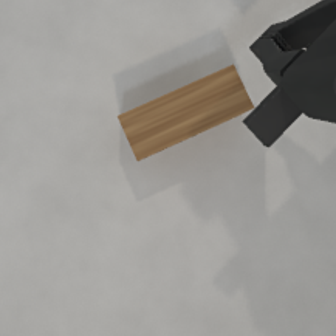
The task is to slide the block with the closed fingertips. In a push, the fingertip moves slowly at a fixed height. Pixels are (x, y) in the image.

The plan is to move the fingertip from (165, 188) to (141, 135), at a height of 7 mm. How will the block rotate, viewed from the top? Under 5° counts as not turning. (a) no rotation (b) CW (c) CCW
b
